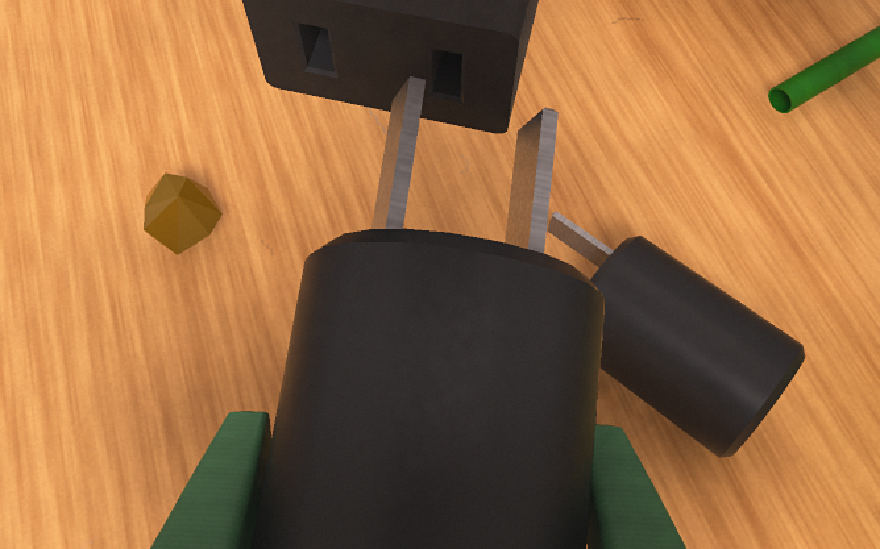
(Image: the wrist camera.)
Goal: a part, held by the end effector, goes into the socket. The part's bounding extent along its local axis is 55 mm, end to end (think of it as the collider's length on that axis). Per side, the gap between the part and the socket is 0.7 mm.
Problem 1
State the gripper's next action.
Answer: Tilt the part's tail end 7° left and 6° toward the camera, pivoting on its leading end. Turn it 18° counterclockwise, as seen from its tail end. Move the part 9.5 mm left. Then slide it straight in.

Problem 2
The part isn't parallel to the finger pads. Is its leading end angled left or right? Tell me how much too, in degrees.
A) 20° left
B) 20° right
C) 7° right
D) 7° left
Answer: C

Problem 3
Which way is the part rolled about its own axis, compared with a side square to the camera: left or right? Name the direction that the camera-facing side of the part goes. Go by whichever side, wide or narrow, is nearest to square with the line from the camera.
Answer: Right

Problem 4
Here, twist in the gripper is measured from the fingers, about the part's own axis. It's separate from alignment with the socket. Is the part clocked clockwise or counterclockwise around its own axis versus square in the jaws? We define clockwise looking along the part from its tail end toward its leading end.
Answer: Clockwise
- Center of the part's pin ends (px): x=474, y=102
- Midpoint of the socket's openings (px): x=379, y=63
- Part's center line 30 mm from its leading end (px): x=430, y=432
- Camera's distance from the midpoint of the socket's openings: 9.1 cm
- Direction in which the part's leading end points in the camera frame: [0.16, -0.93, 0.33]
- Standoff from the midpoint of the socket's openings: 1.3 mm
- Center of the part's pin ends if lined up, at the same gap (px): x=376, y=74
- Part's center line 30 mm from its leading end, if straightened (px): x=391, y=417
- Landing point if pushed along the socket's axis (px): x=477, y=91
